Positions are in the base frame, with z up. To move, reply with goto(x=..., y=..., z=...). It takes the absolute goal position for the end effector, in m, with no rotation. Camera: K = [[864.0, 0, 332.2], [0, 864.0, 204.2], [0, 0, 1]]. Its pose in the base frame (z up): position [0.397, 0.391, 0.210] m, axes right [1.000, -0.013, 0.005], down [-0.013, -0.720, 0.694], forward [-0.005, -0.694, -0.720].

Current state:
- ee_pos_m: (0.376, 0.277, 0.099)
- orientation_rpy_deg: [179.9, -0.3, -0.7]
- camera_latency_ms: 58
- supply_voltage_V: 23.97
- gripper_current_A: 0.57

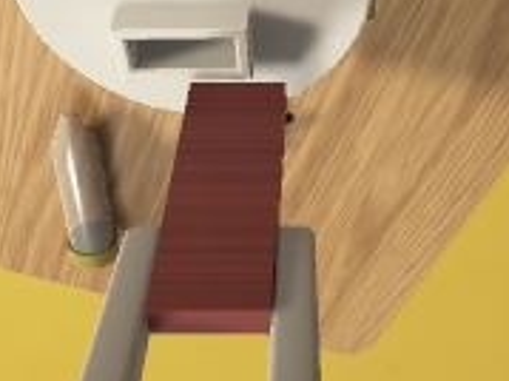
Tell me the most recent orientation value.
[179.9, -0.3, -0.7]
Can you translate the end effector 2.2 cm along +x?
goto(x=0.398, y=0.277, z=0.099)
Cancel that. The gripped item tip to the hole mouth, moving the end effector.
goto(x=0.365, y=0.286, z=0.098)
